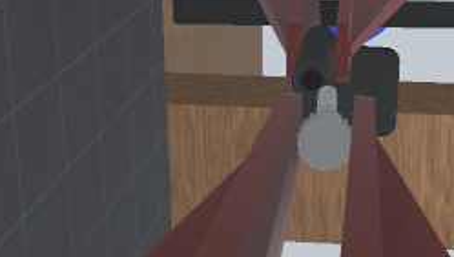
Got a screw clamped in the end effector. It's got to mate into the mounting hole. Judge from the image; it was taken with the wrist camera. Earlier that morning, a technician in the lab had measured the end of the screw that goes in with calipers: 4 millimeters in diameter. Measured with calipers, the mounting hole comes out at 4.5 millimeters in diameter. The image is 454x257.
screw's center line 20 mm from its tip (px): (326, 121)
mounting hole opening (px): (311, 80)
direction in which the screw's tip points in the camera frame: [-0.02, -0.17, 0.99]
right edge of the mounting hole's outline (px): (322, 80)
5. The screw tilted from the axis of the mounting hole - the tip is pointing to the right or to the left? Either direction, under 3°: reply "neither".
neither
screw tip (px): (327, 94)
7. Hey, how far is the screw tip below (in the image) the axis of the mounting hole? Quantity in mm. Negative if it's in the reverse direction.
0.4
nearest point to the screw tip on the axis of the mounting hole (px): (309, 92)
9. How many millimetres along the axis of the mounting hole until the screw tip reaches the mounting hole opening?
Unclear from nearly end-on: roughly 0 to 13 mm. A side view would settle it.
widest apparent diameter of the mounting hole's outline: 21 px
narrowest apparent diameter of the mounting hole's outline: 20 px
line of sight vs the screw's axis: 14°
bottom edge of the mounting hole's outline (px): (311, 91)
